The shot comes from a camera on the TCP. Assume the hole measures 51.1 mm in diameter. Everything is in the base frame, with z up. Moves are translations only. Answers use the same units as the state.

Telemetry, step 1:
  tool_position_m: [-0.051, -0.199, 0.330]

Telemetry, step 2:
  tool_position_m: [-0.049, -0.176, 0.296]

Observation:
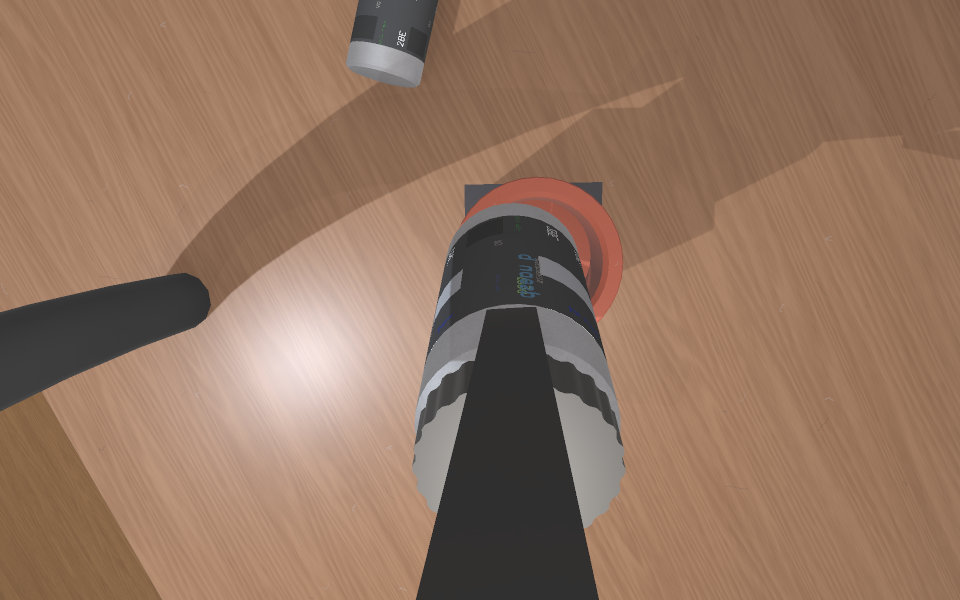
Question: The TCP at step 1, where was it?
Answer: [-0.051, -0.199, 0.330]
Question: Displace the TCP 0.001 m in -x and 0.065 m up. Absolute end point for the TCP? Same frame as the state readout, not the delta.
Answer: [-0.050, -0.176, 0.361]
